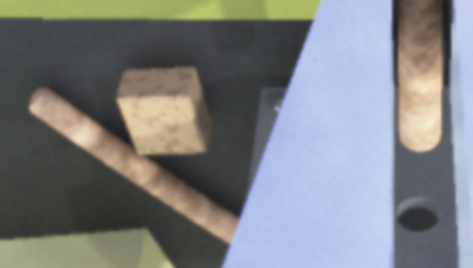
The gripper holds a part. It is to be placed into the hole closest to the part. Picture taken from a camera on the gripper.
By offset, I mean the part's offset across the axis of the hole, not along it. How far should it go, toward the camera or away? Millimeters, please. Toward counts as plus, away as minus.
-0.8 mm
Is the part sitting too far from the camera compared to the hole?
No
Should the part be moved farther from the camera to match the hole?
Yes
